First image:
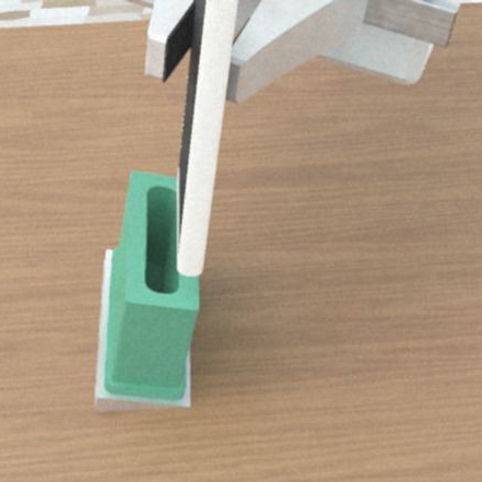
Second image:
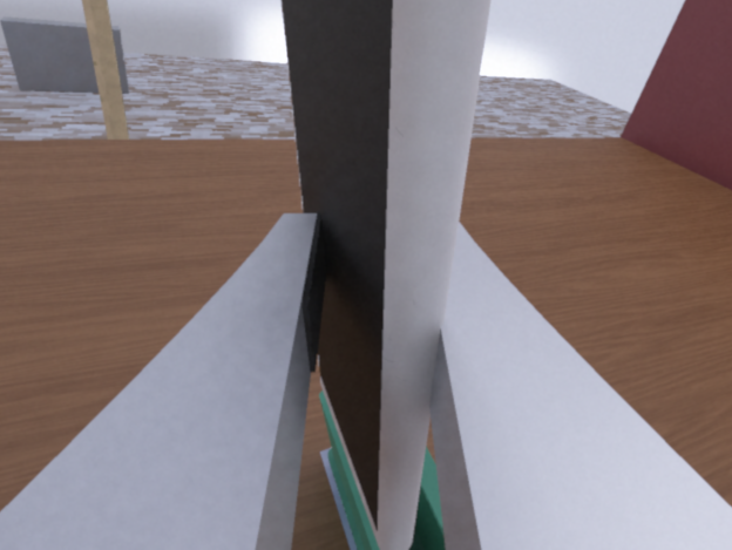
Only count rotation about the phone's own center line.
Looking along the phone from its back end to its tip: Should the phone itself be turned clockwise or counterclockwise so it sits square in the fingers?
Clockwise
